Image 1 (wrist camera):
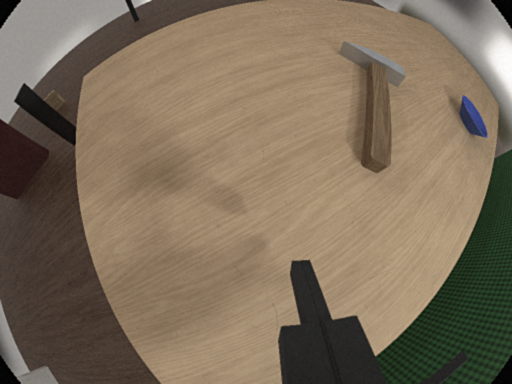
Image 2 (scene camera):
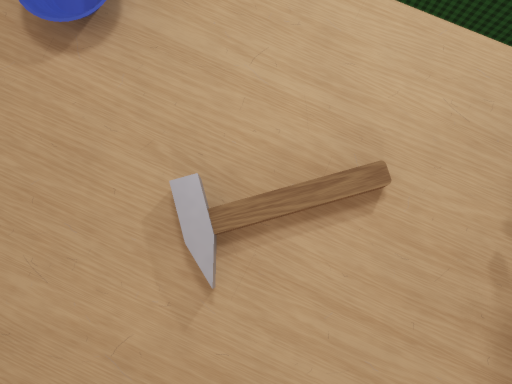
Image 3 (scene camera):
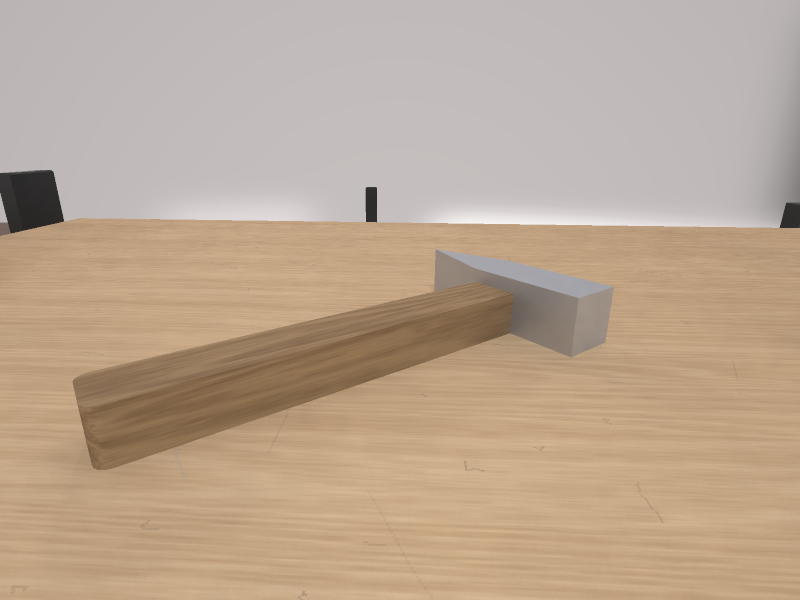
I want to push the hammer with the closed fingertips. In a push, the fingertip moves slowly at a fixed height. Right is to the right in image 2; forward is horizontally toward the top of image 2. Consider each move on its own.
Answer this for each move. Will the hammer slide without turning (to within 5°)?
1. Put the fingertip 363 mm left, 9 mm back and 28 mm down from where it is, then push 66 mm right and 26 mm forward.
No
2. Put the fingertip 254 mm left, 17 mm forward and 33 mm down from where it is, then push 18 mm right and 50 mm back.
No
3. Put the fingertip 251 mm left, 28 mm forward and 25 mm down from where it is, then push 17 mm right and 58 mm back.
No
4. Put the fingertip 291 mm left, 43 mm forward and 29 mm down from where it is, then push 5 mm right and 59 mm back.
Yes
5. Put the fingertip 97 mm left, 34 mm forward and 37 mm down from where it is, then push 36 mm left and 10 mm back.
Yes
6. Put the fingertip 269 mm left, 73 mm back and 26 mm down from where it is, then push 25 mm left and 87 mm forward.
No
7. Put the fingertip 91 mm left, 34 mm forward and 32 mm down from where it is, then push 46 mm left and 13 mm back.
Yes
